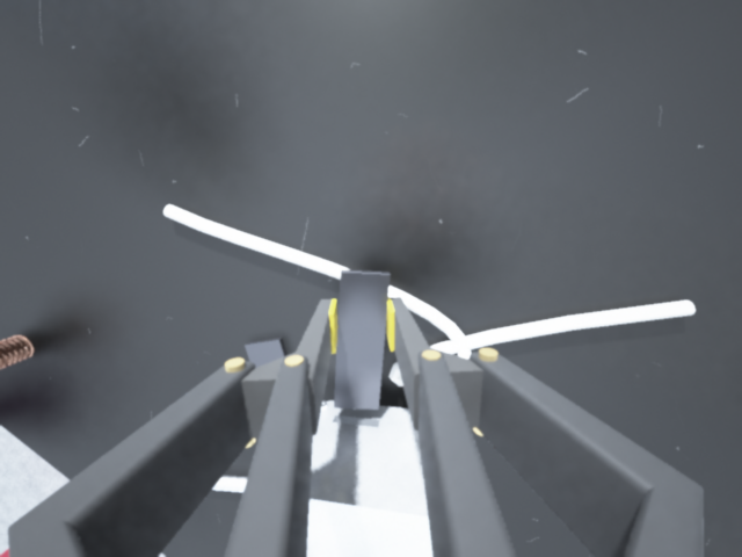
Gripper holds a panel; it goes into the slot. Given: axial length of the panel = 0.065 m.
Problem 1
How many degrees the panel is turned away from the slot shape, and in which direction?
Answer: 10.4° counterclockwise
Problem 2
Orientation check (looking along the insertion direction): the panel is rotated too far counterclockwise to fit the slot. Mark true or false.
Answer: True
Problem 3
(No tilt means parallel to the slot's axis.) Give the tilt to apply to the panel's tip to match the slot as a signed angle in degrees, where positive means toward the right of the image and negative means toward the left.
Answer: +3.1°
